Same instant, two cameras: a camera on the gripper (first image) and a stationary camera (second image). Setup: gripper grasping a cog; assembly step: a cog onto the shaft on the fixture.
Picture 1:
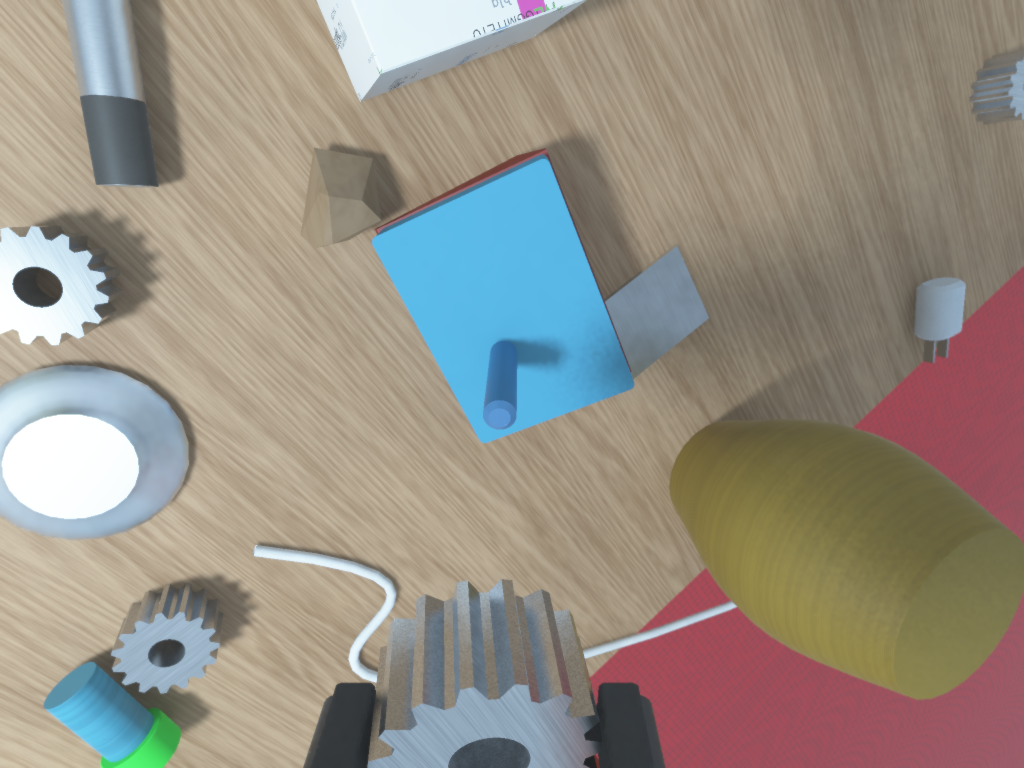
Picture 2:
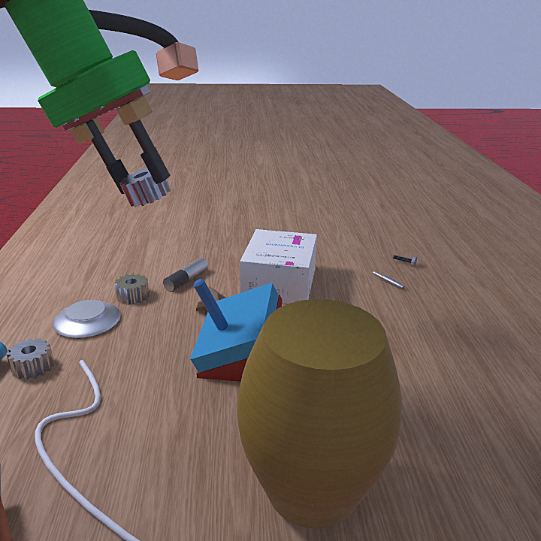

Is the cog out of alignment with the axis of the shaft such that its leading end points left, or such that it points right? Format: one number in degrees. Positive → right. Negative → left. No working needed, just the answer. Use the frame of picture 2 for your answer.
-5
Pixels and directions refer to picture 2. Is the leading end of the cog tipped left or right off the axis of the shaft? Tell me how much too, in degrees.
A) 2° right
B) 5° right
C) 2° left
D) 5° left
D
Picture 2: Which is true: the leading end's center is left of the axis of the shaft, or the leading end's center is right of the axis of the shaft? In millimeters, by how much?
left, 0.3 mm
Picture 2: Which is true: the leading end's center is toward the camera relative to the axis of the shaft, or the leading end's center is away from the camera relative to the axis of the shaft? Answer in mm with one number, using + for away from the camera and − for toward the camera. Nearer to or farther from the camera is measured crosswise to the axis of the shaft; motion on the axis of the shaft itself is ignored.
+0.5
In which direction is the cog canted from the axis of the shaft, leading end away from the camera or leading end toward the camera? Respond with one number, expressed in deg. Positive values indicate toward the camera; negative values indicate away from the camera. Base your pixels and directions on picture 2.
-5
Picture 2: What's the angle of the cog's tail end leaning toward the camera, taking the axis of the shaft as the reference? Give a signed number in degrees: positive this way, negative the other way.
+5
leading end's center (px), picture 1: [481, 652]
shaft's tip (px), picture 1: [499, 418]
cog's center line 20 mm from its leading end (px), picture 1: [489, 758]
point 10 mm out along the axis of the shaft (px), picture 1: [498, 433]
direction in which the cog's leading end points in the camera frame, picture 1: [-0.11, -0.45, 0.89]
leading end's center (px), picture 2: [150, 196]
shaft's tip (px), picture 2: [197, 281]
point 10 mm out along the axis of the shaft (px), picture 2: [193, 272]
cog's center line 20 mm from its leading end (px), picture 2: [141, 175]
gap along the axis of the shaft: 90.2 mm
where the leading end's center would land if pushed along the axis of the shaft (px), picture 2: [197, 281]
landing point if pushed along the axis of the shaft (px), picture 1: [497, 417]
